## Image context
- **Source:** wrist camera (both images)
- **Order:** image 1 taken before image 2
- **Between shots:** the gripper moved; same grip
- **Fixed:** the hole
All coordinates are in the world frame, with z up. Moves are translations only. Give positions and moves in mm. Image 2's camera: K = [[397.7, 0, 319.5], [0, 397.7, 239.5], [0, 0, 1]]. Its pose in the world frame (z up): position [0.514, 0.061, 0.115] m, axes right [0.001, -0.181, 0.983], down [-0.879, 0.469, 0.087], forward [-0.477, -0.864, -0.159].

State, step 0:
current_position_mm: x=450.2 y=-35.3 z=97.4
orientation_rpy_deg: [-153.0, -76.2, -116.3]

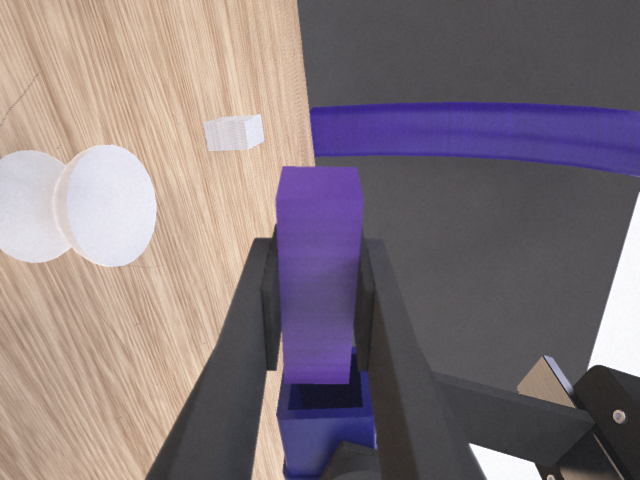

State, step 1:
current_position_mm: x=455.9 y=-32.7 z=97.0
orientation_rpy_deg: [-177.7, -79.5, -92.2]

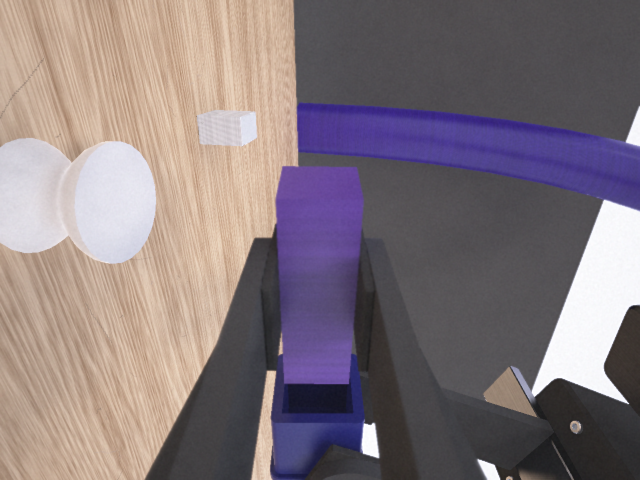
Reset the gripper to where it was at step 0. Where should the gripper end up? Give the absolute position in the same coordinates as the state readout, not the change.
x=450.2 y=-35.3 z=97.4
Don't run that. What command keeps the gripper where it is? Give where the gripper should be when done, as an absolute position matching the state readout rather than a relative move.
x=455.9 y=-32.7 z=97.0
